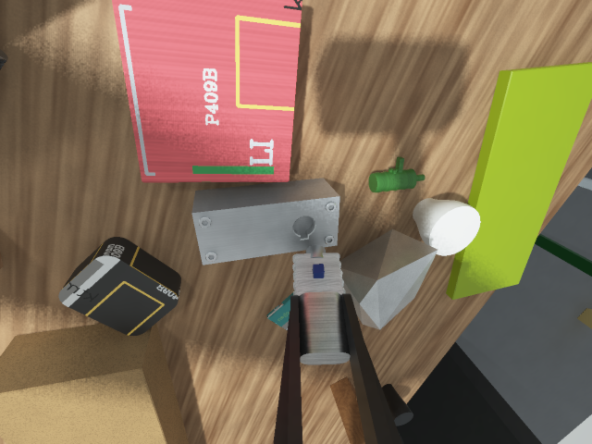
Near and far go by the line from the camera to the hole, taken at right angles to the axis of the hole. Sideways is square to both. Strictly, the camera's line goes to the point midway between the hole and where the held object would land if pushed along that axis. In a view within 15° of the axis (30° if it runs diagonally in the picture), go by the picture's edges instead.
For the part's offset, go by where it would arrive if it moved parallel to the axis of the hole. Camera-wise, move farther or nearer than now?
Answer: Nearer
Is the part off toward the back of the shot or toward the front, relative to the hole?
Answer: Toward the back
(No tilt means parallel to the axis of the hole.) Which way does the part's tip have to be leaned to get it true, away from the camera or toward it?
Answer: Away
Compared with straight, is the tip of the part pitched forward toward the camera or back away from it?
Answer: The tip is pitched forward toward the camera.
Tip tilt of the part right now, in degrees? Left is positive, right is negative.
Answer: -18°
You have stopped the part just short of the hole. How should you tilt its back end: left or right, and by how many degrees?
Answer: Right, 18°
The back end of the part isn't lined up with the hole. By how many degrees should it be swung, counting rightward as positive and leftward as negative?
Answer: +18°
